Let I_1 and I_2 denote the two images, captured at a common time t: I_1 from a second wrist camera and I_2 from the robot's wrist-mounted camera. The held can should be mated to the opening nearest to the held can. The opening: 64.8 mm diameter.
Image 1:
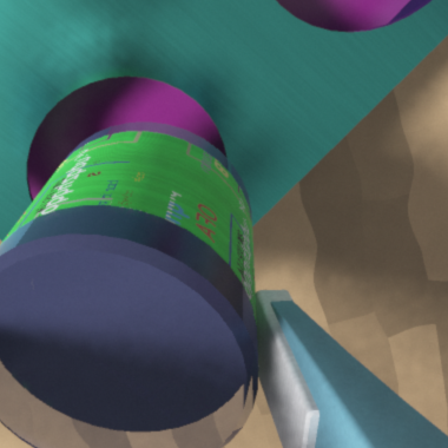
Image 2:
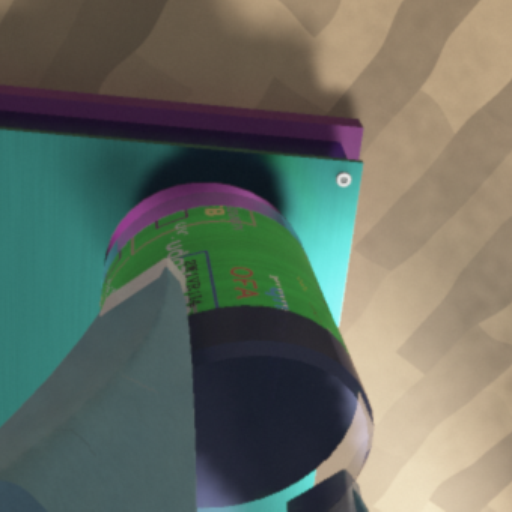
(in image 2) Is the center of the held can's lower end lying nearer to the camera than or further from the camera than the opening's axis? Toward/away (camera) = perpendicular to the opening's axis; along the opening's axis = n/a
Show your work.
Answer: Image 2: leading end at [206, 278], opening at [206, 277]
Image 1: leading end at [148, 215], opening at [127, 178]
Let g be the gap along the axis, d the offset away from image 2's camera, and s the offset to the right in image 2
s ≈ 0.1 mm
In image 2 it looks 0.3 mm out along the axis: 0.48 g + 0.88 d = 0.3
In image 1 it looks 11.3 mm out along the axis: 0.34 g - 0.64 d + 0.69 s = 11.3
Solving: g = 16.6 mm, d = -8.7 mm
So: Nearer
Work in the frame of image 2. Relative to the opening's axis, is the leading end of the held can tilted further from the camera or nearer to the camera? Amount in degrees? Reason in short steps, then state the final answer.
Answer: If it were straight, the held can would be seen about 29° from end-on
It's seen about 35° from end-on
Its tail end leans 35 - 29 = 6° further from the camera, so its leading end points nearer to the camera
So: Nearer, 6 deg
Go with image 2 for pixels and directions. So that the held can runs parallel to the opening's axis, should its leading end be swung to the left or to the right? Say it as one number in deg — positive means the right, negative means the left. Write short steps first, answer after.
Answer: Leading end at [206, 278]
50 mm back along its center line: [229, 404]
If it were straight, that would be at [192, 386]
The difference has a component of 39.3 px to the right
At about 4.44 px/mm, that's 39.3 / 4.44 = 8.9 mm
Its tail end leans asin(8.9 / 50) = 10° that way, so its leading end points to the left
So: 10
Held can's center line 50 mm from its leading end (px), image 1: [115, 322]
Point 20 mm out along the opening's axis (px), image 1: [127, 201]
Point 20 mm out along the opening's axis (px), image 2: [201, 310]
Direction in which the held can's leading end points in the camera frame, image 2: [-0.18, -0.41, 0.89]
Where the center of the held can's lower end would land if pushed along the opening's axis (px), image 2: [209, 253]
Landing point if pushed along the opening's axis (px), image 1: [146, 195]
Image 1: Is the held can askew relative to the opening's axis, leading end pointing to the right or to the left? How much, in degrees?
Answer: Right, 11 deg
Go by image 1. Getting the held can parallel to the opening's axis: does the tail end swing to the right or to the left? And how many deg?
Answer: Right, 11 deg
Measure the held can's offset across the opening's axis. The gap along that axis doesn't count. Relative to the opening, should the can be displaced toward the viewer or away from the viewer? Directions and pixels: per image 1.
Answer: Toward the viewer
